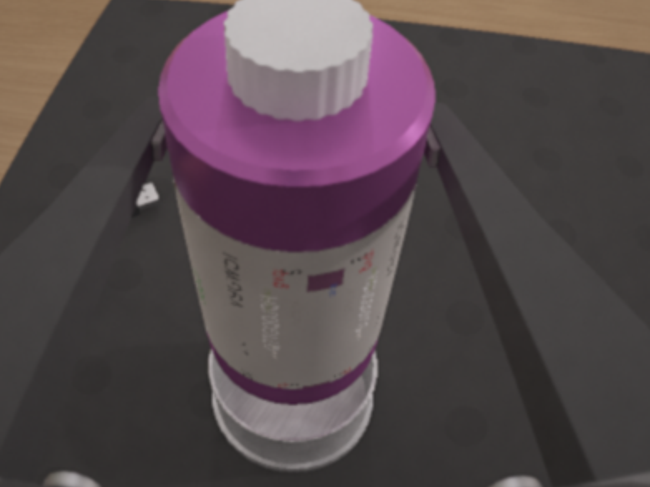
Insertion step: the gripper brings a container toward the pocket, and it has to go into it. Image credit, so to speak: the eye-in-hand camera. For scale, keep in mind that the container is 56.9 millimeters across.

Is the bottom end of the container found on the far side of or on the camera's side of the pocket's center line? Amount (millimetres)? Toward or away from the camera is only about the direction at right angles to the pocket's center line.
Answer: Camera's side, 3 mm
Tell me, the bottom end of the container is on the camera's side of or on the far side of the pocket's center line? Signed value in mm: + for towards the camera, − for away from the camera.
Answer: 3
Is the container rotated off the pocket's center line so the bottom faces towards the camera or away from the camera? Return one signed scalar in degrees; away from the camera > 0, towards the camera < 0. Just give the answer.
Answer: 0
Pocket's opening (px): (292, 362)
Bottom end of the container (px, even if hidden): (293, 330)
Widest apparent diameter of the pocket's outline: 162 px
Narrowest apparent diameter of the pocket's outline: 143 px
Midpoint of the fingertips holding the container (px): (296, 107)
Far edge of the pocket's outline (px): (293, 294)
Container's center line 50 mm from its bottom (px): (293, 249)
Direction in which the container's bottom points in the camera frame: [-0.06, 0.74, 0.67]
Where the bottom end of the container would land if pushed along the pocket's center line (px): (292, 368)
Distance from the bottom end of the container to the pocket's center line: 3 mm
